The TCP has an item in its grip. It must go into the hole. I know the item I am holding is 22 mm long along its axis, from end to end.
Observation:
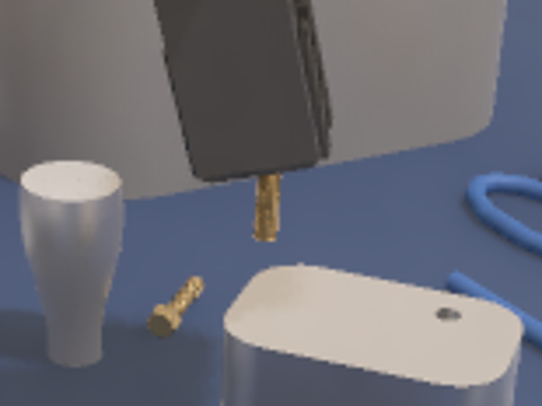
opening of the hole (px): [447, 314]
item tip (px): [265, 237]
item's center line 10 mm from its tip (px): [268, 182]
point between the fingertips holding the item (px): [264, 147]
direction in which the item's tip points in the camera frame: [-0.12, 0.83, 0.55]
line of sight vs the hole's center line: 63 degrees
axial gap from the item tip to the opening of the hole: 12.2 mm
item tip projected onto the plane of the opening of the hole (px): [262, 302]
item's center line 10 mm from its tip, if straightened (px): [267, 182]
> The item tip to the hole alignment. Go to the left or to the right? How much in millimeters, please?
right, 32.4 mm
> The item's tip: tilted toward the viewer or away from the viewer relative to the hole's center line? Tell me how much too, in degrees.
Can't tell exactly from this view: somewhere between 13 degrees toward and 15 degrees away. I'd look again from closer, or from another side.
